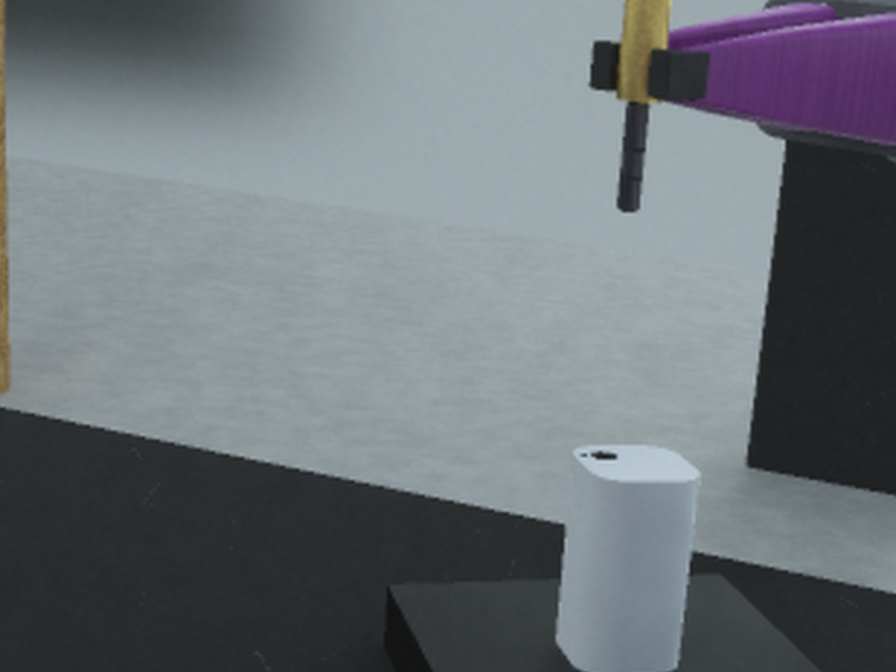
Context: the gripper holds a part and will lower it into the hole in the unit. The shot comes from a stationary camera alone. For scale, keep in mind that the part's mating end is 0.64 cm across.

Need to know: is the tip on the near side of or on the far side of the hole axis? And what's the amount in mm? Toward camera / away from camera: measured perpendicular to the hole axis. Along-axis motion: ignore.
Unclear from this view: probably between 9.0 mm to the near side and 4.0 mm to the far side. I'd look again from closer, or from another side.
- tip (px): [627, 211]
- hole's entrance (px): [604, 455]
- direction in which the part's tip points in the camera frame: [-0.10, 0.95, 0.31]
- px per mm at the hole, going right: 3.5
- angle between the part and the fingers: 90.3°
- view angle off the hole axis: 73.6°
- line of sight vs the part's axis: 81.7°
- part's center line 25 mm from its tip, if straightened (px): [636, 119]
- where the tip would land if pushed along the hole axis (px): [603, 455]
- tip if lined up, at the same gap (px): [628, 211]
